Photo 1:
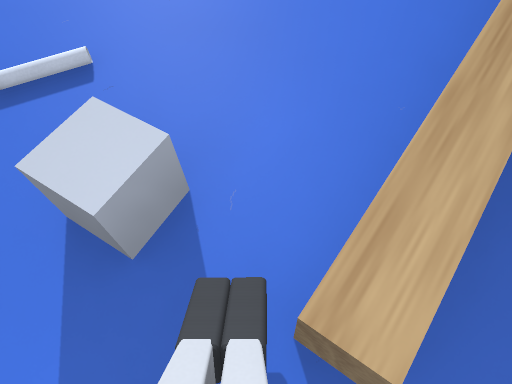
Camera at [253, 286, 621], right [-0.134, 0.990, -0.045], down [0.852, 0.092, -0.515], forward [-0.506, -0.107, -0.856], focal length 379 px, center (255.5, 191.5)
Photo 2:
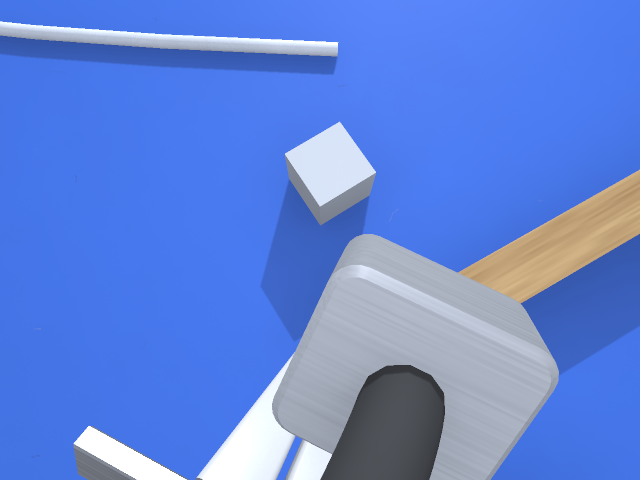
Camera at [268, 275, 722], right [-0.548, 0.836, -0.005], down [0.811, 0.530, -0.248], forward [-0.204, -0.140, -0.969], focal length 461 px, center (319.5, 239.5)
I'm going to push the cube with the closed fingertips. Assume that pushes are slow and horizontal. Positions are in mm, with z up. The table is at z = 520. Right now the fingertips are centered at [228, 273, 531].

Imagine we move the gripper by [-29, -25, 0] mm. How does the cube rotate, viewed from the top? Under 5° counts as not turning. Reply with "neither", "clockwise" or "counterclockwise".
counterclockwise

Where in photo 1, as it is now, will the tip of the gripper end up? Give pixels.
[161, 182]

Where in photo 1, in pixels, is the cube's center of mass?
[112, 179]

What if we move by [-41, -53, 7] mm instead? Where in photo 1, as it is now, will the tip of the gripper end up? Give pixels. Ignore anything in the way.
[75, 125]
